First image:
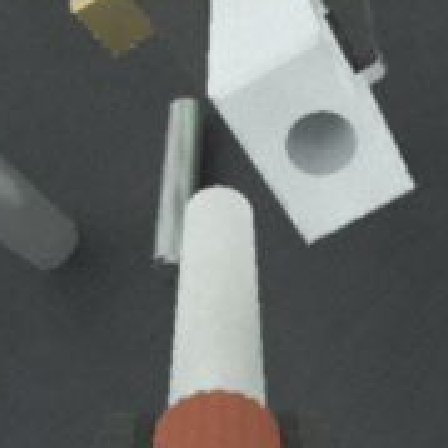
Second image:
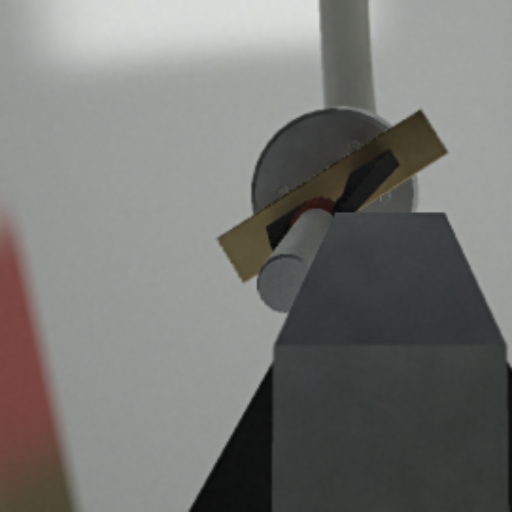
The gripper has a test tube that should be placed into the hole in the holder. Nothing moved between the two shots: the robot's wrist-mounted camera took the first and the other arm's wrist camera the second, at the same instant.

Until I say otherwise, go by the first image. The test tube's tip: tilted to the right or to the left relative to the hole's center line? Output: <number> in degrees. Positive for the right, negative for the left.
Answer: 0

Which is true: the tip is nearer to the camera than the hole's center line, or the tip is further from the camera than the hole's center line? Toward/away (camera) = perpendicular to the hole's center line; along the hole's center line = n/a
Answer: further

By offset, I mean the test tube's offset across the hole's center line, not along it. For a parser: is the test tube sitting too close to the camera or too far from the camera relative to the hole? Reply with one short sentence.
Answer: It is too far from the camera.

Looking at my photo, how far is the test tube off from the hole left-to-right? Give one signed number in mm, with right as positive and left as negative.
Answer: -20 mm

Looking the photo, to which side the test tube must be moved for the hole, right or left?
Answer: Right
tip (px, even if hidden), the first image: (218, 214)
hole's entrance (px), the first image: (321, 143)
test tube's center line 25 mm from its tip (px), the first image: (217, 295)
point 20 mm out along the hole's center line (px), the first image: (336, 198)
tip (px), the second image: (285, 285)
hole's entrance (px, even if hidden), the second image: (396, 297)
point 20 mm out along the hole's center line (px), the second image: (395, 270)
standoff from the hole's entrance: 0 mm
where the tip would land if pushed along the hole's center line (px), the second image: (285, 285)
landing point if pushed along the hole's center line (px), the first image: (218, 213)
